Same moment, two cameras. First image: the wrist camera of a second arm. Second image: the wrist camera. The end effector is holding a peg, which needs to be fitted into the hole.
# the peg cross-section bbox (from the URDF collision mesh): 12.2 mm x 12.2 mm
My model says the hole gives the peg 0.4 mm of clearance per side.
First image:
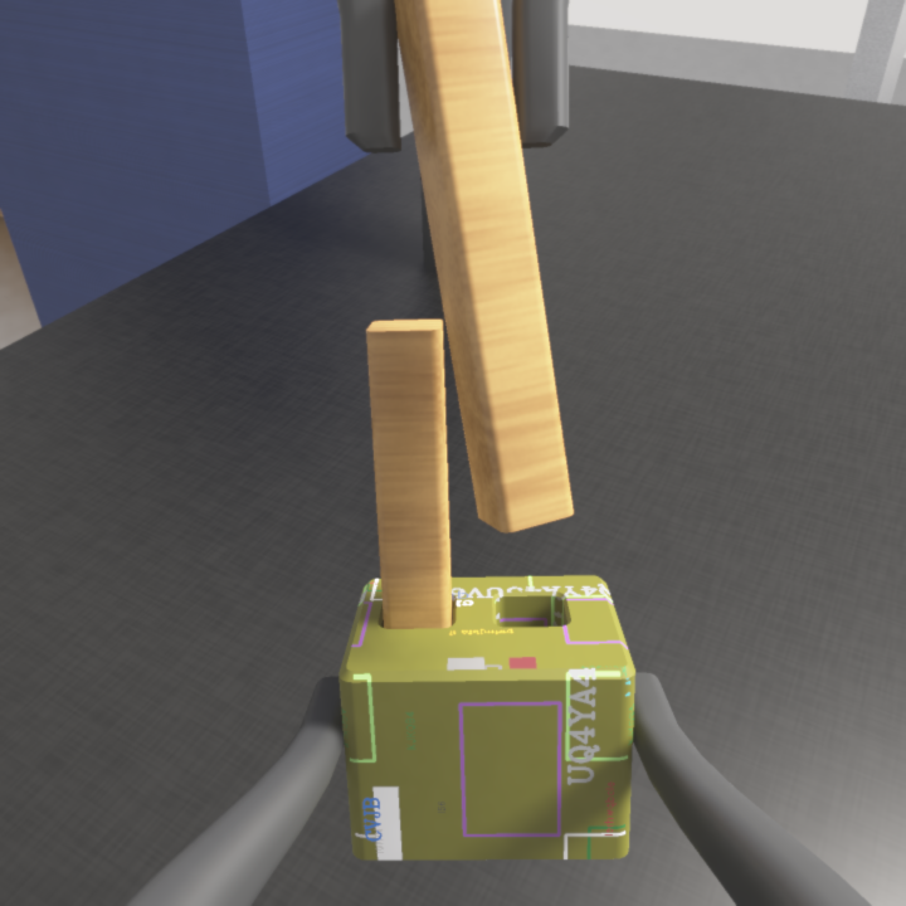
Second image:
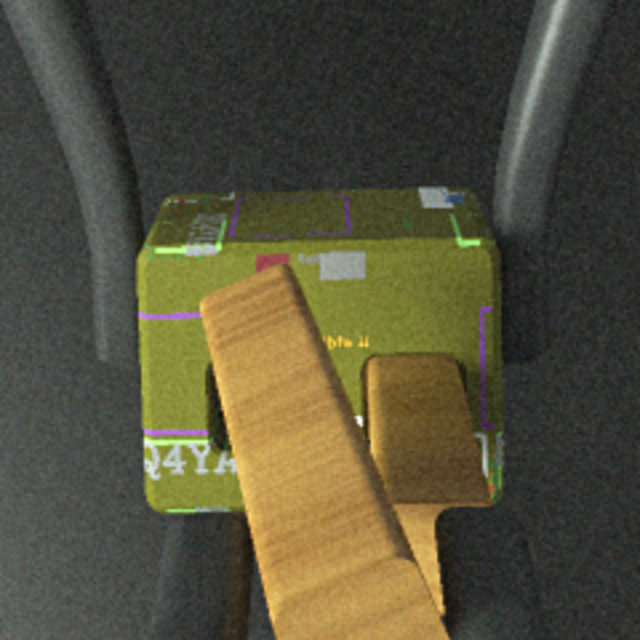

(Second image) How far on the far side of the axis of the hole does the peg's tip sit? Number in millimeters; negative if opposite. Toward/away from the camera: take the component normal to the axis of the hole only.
-18.5
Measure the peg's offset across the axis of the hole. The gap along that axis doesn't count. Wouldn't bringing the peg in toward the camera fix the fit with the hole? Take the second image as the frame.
No
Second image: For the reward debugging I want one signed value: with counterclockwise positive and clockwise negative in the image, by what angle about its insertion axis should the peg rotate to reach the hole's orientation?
-21°
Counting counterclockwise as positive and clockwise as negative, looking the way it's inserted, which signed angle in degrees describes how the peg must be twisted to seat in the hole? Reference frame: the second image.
-21°
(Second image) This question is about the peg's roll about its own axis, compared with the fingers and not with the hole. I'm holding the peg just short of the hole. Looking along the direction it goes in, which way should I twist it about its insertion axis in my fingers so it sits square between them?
Clockwise
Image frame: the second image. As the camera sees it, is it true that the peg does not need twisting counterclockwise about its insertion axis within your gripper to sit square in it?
Yes
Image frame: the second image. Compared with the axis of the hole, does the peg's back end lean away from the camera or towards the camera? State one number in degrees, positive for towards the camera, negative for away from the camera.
-3
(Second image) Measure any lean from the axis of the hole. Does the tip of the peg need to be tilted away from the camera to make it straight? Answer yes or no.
yes
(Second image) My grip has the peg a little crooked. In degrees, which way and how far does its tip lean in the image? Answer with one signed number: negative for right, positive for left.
8°
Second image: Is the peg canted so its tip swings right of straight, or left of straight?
Left
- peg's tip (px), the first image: (525, 515)
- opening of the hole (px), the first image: (530, 608)
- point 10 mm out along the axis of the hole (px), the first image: (530, 559)
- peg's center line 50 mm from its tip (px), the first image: (473, 188)
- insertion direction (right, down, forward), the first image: [0.03, 0.96, 0.29]
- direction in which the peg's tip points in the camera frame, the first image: [0.17, 0.96, 0.22]
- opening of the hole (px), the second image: (258, 406)
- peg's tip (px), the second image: (261, 323)
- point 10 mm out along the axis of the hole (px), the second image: (256, 430)
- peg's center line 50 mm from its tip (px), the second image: (318, 498)
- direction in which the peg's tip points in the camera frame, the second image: [-0.11, -0.18, 0.98]
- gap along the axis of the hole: 25.8 mm
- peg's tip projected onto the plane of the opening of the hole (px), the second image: (268, 273)
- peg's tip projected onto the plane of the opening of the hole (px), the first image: (525, 660)
